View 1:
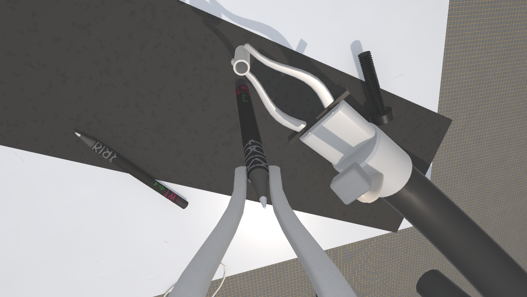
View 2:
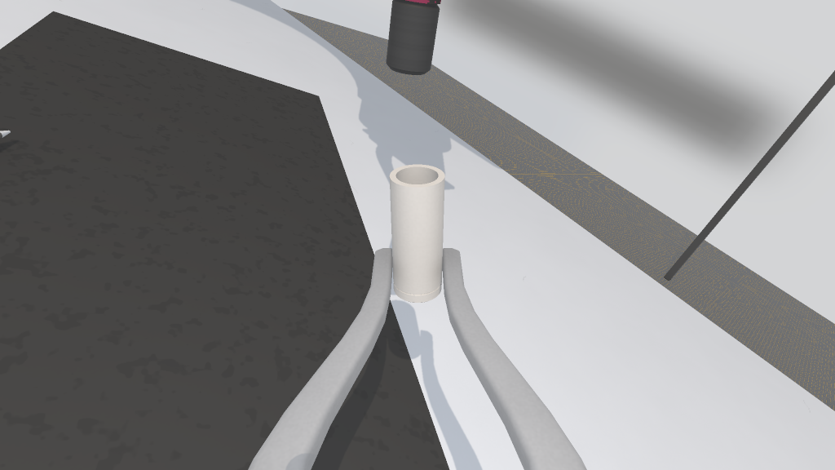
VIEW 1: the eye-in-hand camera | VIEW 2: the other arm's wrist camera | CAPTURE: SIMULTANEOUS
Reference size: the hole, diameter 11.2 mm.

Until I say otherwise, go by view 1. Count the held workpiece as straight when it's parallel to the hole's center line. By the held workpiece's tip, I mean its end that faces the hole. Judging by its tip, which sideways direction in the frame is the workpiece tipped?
Left

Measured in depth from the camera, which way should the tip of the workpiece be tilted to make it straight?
Toward the camera

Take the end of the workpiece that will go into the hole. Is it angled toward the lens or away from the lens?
Away from the lens

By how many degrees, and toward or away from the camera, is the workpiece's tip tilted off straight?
6.7 degrees, away from the camera.

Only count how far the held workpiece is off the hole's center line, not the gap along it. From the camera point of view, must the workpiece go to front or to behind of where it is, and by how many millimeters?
To front, 2.7 mm

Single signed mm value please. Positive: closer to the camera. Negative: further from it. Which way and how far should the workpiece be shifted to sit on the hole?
2.7
